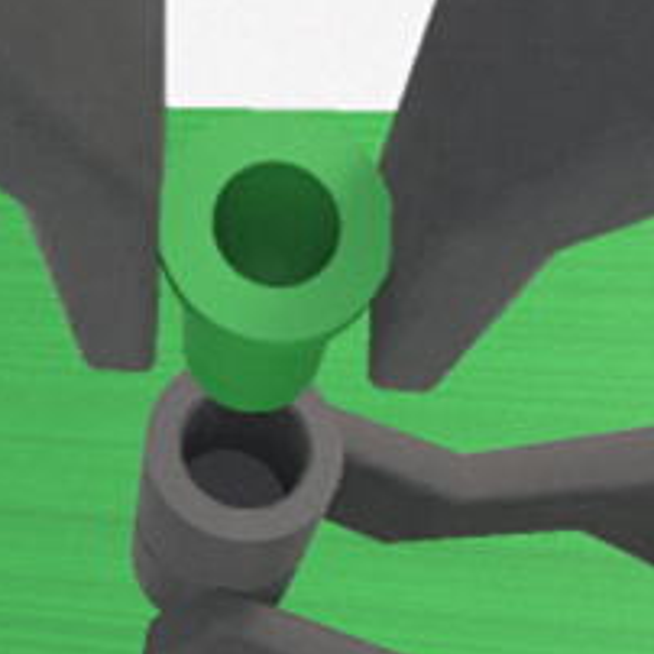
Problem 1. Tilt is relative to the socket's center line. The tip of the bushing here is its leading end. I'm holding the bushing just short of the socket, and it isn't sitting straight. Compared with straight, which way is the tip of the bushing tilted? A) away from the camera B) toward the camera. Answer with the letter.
A
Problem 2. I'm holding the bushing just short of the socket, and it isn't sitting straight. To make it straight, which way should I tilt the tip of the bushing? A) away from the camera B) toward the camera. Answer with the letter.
B
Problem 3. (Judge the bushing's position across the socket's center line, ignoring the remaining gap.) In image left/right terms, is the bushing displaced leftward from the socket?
Yes
